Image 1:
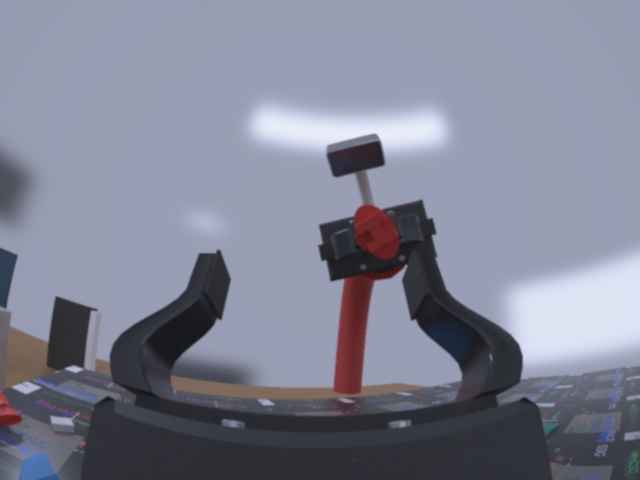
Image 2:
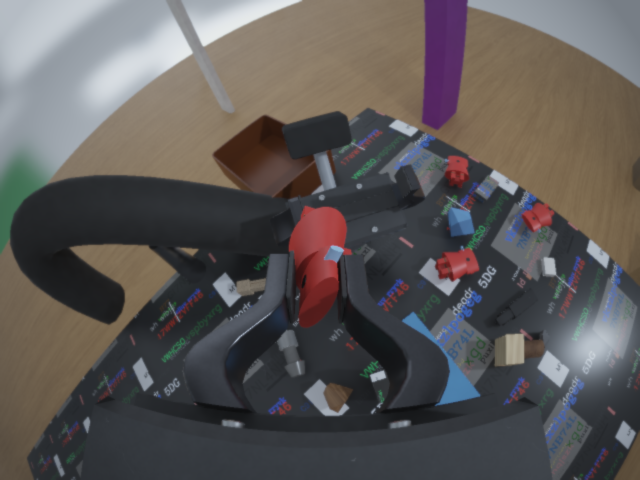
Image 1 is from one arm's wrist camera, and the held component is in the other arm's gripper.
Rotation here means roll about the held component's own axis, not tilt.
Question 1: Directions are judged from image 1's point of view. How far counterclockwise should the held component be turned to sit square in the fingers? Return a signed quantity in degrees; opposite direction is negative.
-20

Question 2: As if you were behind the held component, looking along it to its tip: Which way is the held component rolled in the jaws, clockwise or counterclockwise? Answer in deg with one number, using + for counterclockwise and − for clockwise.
-20

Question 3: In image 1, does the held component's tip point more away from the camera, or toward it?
toward

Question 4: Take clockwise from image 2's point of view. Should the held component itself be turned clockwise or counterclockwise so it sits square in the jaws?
counterclockwise
